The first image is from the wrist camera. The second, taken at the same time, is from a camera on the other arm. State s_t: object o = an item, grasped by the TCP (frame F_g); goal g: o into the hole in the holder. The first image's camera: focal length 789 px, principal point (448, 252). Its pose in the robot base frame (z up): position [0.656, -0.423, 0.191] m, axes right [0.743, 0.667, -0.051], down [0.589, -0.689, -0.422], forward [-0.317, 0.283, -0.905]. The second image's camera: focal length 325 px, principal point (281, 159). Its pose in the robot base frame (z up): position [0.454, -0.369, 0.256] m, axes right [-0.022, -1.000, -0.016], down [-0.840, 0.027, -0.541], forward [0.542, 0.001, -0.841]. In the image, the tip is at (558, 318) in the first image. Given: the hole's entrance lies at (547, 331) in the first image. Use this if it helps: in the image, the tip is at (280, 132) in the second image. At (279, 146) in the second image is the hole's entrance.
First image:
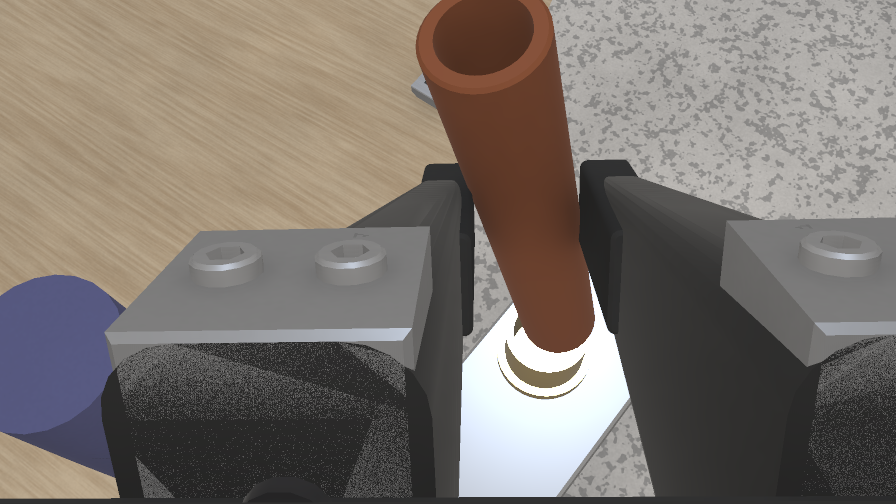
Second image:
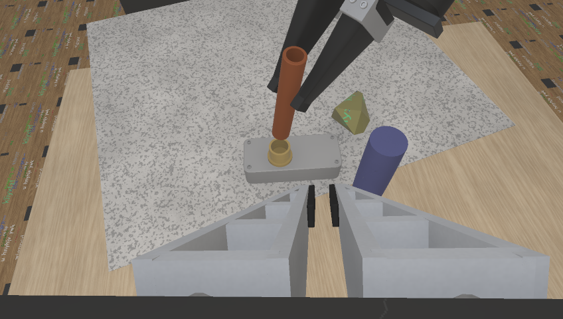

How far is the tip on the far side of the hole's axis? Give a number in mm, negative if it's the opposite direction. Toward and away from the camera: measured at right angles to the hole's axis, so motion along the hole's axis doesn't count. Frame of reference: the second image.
2.7
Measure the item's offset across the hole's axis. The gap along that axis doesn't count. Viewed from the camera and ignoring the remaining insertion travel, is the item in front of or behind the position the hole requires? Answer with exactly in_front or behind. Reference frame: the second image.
behind
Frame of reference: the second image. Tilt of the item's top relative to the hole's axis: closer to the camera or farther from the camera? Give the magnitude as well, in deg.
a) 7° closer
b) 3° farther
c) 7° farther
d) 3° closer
a
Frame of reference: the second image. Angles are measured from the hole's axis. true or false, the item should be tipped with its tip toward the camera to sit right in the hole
true
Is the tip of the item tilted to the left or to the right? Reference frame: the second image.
The tip is tilted to the left.
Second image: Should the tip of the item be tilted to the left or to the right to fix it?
The tip should be tilted to the right.
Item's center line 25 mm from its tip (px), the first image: (546, 272)
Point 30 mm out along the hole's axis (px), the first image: (556, 282)
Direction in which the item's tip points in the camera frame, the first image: [0.21, 0.41, 0.89]
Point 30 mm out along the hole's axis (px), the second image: (278, 125)
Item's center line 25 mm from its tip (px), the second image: (283, 116)
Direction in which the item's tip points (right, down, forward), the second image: [-0.10, 0.44, 0.89]
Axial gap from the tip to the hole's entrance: 17.2 mm
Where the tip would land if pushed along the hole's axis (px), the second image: (281, 143)
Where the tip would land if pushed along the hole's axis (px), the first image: (552, 343)
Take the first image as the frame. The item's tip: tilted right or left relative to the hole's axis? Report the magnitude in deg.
9° right
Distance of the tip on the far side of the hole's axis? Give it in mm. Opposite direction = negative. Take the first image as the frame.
-2.5
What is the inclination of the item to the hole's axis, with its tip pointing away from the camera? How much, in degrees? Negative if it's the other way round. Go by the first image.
2
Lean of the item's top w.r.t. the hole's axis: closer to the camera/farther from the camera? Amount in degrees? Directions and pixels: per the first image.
2° closer
